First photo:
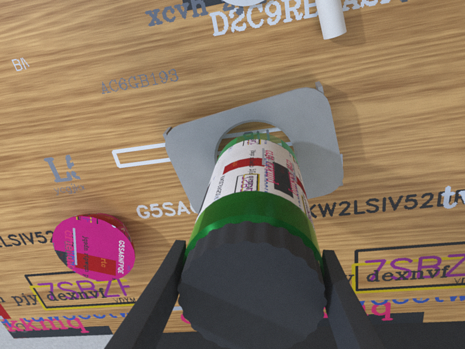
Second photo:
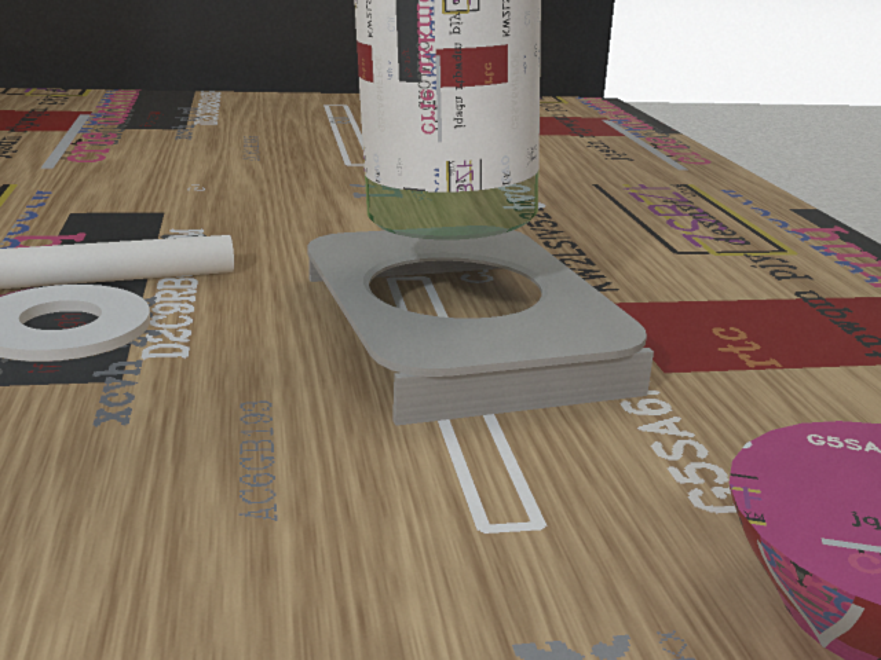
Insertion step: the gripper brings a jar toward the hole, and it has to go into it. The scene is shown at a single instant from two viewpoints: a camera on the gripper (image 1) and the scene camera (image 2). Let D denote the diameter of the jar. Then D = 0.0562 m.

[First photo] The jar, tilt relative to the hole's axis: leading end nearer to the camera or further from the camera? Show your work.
If it were straight, the jar would be seen about 28° from end-on
It's seen about 24° from end-on
Its tail end leans 28 - 24 = 4° nearer to the camera, so its leading end points further from the camera
Final answer: further
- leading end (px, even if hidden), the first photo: (257, 171)
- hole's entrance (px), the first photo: (255, 159)
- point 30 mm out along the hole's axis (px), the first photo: (254, 179)
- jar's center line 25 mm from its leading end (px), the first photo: (256, 187)
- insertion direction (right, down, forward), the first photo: [0.09, -0.48, 0.87]
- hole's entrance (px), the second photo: (455, 282)
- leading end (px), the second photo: (452, 215)
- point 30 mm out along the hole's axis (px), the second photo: (460, 196)
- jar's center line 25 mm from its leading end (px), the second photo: (450, 139)
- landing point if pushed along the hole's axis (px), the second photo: (449, 280)
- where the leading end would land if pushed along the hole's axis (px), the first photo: (257, 156)

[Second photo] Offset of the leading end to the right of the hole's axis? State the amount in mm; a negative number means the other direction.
-2.3

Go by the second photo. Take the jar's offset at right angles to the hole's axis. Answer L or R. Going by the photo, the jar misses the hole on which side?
L
